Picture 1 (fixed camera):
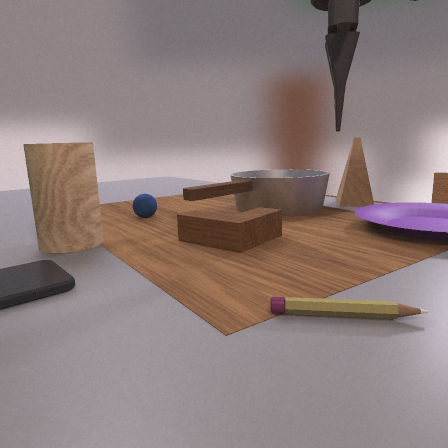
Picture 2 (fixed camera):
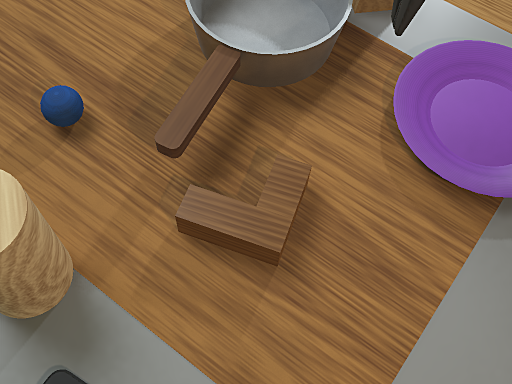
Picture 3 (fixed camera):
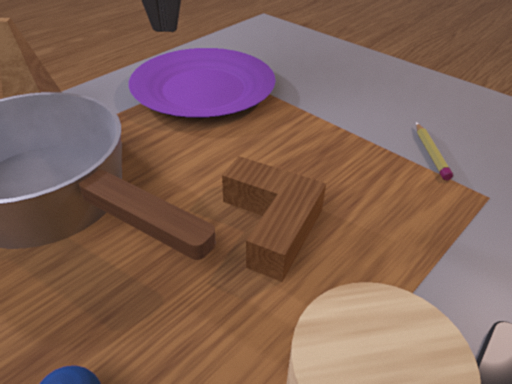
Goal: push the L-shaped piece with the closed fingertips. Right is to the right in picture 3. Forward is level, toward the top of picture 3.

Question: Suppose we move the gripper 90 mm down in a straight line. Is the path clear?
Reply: Yes
